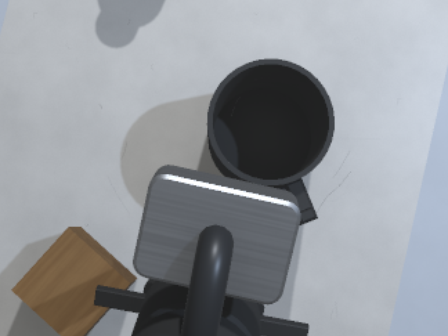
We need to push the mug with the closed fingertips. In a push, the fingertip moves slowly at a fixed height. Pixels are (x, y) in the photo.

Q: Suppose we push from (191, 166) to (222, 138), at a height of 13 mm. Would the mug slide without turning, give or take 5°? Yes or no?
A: No
